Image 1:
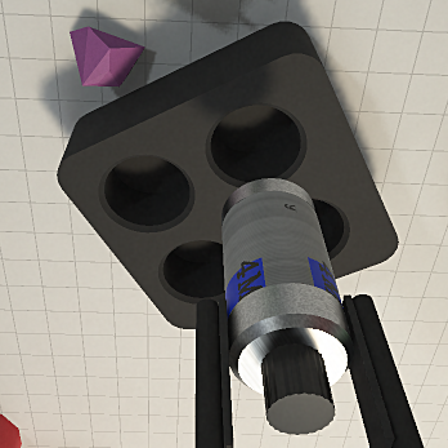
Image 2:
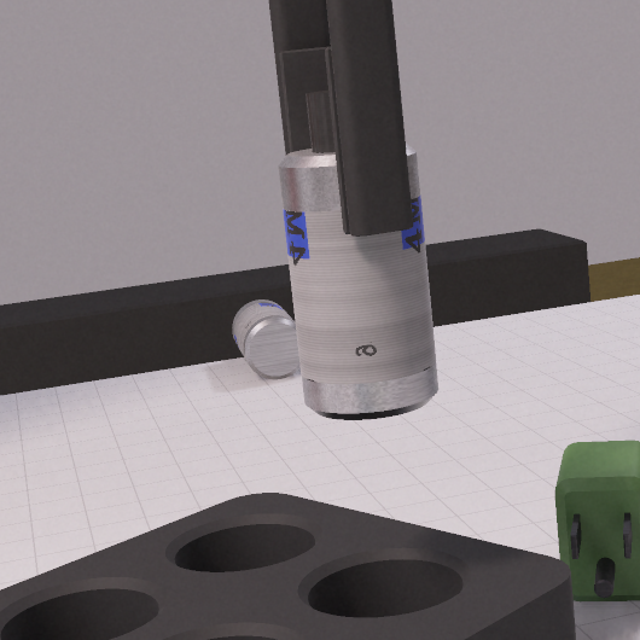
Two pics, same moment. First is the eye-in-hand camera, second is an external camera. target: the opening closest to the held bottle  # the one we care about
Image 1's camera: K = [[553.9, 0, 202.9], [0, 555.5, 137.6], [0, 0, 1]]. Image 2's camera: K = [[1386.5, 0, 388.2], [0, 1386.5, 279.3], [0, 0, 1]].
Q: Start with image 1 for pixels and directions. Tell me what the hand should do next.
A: It's lined up and straight, so push it straight in.
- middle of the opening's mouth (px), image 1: (256, 148)
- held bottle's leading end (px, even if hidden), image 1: (267, 212)
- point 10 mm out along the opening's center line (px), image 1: (258, 163)
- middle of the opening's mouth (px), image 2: (384, 580)
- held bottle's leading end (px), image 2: (372, 403)
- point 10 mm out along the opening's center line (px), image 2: (380, 537)
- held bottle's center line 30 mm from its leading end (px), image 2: (358, 265)
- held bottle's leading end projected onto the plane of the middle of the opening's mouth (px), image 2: (390, 579)
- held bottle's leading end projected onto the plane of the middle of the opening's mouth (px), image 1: (256, 145)
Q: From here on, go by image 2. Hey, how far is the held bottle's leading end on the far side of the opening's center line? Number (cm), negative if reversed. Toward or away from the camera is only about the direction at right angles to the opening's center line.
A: 0.04
